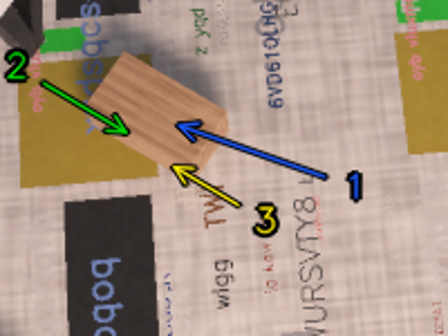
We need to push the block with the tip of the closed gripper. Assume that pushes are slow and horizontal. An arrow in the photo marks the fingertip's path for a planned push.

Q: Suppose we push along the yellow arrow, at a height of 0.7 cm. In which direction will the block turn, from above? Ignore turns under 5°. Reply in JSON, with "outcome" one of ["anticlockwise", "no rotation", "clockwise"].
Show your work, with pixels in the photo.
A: The push goes from [238, 205] to [174, 167].
In the photo, it goes mostly left.
The center of mass is at [158, 117]. Projected to the push's height, it's at [159, 121].
The push's line passes below the center of mass.
Pushing left, below the center of mass, turns it clockwise.
Answer: {"outcome": "clockwise"}
